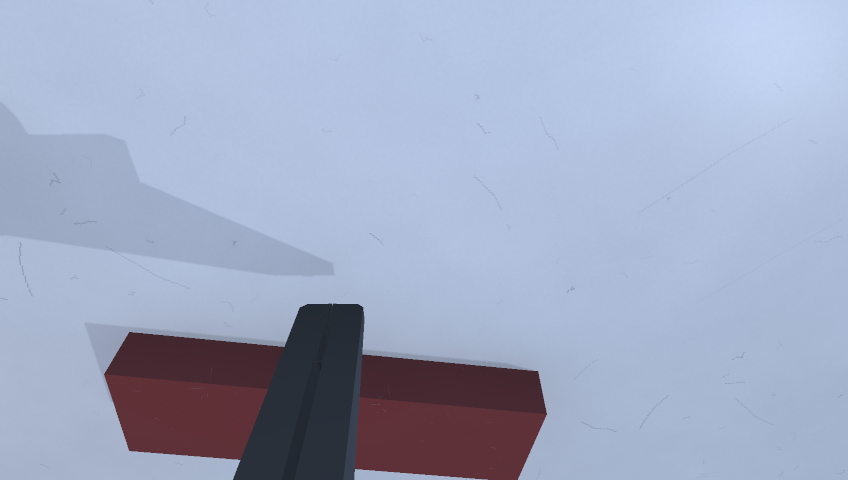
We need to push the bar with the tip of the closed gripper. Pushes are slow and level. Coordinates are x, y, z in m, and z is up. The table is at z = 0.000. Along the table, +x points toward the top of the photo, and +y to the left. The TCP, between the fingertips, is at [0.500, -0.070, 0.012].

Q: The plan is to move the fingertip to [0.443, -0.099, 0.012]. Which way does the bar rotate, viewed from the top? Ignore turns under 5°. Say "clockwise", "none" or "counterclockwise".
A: clockwise

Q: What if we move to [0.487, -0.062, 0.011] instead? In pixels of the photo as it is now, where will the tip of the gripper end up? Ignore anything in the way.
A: [307, 340]

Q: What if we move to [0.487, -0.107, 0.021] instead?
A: [476, 369]

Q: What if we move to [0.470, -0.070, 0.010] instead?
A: [344, 377]

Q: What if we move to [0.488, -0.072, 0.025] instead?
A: [336, 380]

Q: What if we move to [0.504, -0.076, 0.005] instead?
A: [355, 279]
